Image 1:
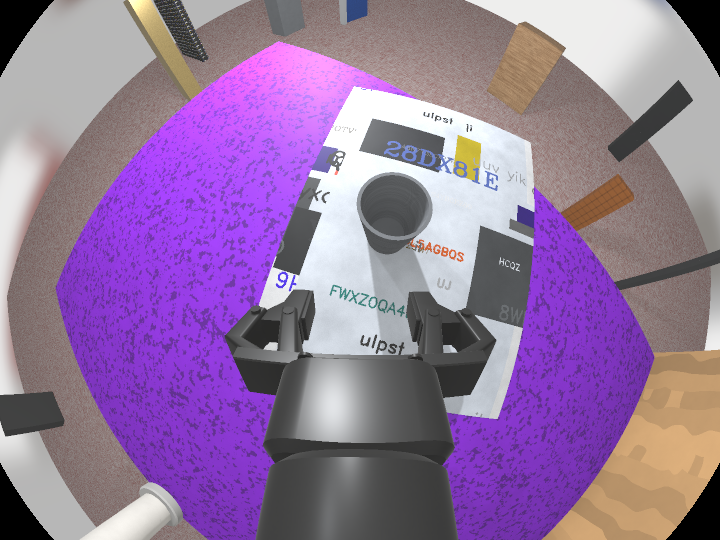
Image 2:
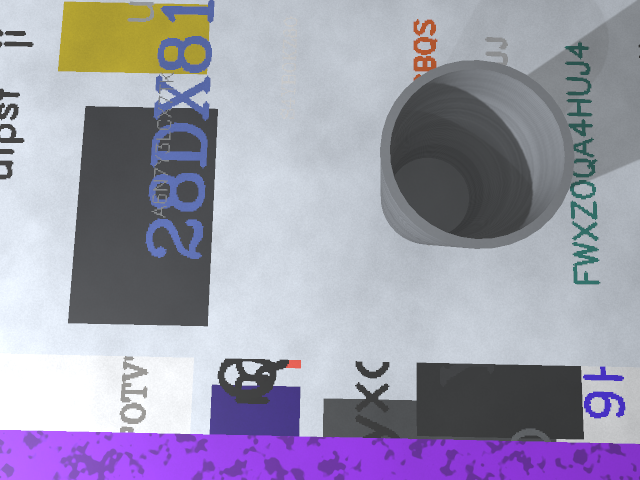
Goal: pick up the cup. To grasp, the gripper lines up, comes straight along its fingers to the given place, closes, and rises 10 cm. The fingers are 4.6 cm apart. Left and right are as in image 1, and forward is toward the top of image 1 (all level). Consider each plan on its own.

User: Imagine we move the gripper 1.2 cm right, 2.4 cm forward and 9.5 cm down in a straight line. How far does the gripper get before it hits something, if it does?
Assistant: All the way

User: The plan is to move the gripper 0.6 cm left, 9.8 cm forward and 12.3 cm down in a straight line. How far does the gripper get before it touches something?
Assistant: About 10.0 cm

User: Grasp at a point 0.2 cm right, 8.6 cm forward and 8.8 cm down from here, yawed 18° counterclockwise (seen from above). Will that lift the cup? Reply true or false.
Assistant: true

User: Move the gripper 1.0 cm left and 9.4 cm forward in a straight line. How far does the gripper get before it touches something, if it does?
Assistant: All the way

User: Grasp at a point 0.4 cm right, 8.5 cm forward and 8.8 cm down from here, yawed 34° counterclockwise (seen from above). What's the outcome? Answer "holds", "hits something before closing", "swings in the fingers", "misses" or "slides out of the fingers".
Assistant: holds

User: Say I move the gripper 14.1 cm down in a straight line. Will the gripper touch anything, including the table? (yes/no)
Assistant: no
